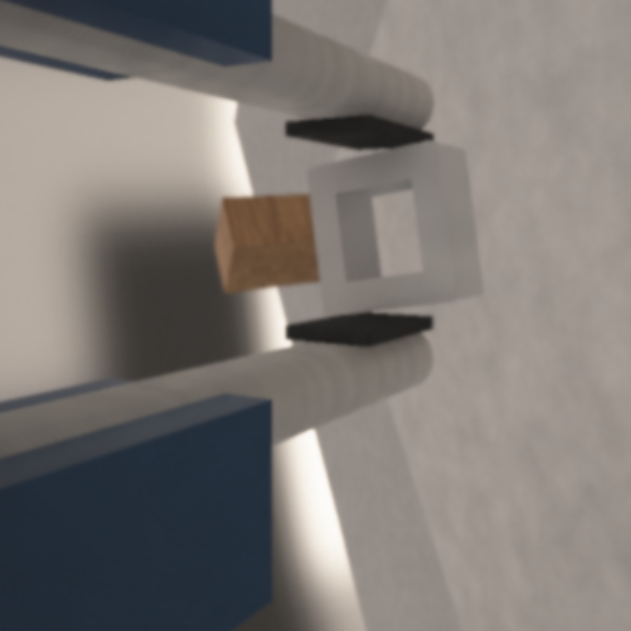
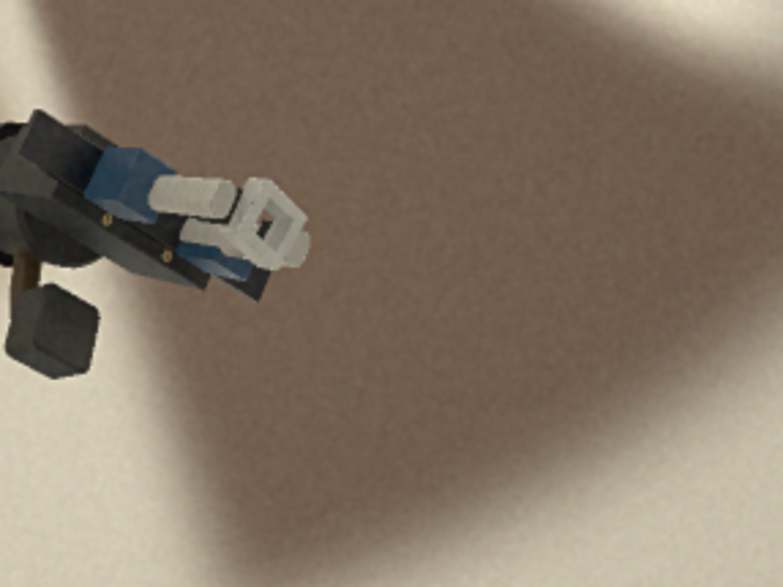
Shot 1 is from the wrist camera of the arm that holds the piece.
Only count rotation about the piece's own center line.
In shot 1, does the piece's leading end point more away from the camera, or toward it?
Away

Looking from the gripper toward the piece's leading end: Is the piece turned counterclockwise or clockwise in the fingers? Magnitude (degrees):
Counterclockwise, 8.5°
